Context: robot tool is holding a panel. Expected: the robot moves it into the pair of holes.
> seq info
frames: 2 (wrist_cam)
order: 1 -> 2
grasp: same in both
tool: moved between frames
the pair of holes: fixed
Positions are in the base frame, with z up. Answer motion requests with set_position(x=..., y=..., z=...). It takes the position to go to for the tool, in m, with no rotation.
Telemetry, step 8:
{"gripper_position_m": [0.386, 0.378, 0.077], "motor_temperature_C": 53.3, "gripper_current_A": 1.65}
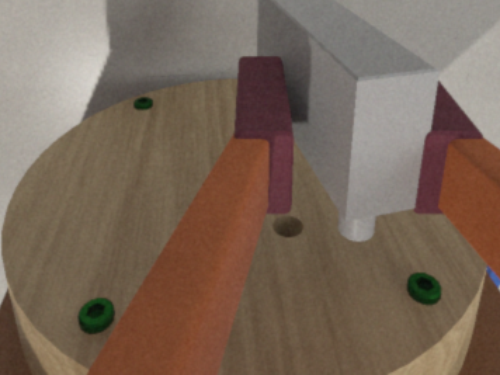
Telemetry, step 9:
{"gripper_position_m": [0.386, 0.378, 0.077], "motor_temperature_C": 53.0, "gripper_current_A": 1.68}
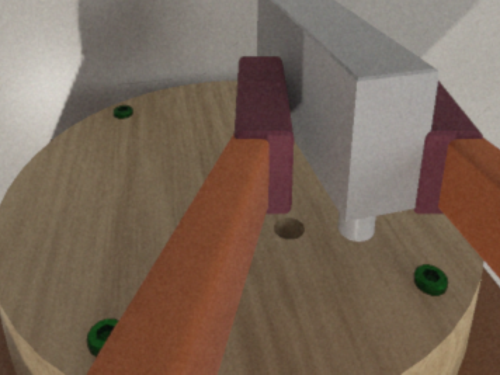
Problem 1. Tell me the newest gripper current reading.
1.68 A
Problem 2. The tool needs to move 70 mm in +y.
set_position(x=0.386, y=0.448, z=0.077)
